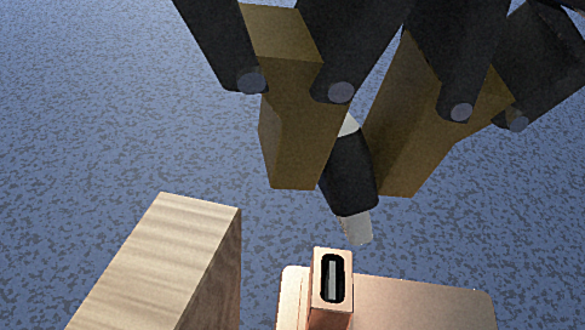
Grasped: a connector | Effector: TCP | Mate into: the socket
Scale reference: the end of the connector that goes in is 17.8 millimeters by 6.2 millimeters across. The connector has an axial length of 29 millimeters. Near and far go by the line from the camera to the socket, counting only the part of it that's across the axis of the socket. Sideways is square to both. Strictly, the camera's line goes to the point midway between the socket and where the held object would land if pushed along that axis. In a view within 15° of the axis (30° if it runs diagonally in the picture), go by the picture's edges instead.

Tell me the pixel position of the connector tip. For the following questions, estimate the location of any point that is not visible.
(352, 223)

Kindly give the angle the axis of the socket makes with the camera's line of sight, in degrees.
44

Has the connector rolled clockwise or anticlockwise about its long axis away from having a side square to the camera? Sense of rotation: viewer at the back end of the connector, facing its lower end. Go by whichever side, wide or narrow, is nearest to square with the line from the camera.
anticlockwise

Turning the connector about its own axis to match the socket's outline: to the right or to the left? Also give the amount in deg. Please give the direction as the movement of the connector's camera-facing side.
16 degrees left

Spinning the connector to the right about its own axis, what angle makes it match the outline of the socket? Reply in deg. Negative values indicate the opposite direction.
-16

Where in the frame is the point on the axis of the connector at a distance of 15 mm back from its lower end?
(341, 172)

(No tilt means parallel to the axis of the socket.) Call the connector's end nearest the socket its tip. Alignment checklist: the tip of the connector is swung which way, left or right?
right

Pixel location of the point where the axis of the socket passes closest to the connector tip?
(343, 222)

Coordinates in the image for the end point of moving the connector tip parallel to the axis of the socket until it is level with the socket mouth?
(340, 278)

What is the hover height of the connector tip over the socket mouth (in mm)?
19.9

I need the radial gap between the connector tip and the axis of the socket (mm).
2.2
